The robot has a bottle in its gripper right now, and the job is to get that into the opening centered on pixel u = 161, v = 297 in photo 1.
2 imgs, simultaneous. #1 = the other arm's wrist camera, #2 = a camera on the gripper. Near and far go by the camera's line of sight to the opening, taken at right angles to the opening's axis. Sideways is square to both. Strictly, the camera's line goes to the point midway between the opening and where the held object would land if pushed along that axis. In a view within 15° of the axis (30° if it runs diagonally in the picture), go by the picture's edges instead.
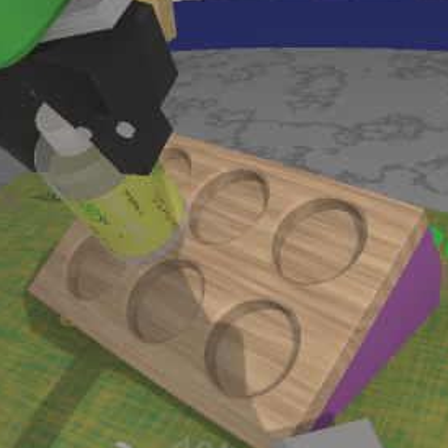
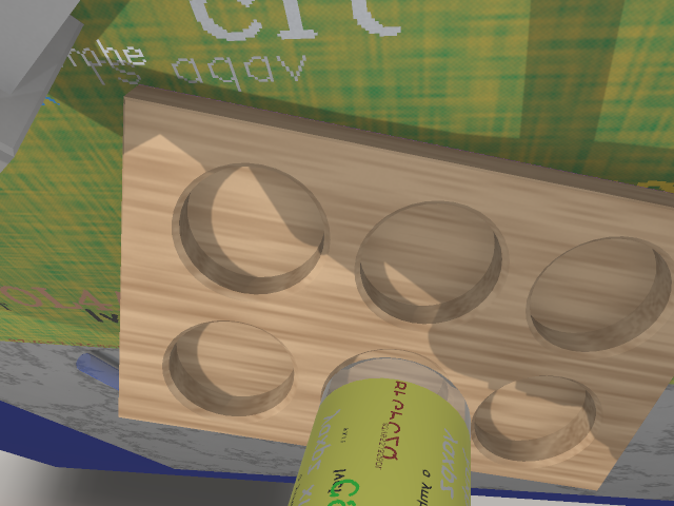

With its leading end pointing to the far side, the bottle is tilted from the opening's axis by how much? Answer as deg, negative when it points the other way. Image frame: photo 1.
9.9

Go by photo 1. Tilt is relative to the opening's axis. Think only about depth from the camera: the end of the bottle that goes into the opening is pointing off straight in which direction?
Away from the camera

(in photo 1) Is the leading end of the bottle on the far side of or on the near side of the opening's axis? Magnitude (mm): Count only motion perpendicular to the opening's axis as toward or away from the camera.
near side, 6 mm

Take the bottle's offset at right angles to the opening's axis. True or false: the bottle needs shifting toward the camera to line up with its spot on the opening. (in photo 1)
False

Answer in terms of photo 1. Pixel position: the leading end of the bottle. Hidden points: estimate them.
[148, 226]

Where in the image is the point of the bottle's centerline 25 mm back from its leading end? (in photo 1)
[121, 190]

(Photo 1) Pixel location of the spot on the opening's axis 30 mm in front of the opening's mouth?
[122, 264]

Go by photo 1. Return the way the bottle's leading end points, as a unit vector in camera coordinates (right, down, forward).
[0.17, 0.40, 0.90]

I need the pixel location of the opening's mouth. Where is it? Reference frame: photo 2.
[431, 270]

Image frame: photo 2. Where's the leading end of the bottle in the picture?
[395, 408]

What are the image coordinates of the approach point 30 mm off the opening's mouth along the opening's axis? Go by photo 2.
[447, 338]

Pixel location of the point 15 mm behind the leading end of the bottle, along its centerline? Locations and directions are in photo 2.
[387, 460]

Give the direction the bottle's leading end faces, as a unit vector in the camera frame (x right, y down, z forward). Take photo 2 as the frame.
[0.20, -0.49, 0.85]

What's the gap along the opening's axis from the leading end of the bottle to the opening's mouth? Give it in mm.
38 mm

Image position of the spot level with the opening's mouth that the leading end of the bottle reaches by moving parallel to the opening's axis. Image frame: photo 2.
[385, 311]

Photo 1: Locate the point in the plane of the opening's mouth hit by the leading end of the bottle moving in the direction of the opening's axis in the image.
[196, 273]

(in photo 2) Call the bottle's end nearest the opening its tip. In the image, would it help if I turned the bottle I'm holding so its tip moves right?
No

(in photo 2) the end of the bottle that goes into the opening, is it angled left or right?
right
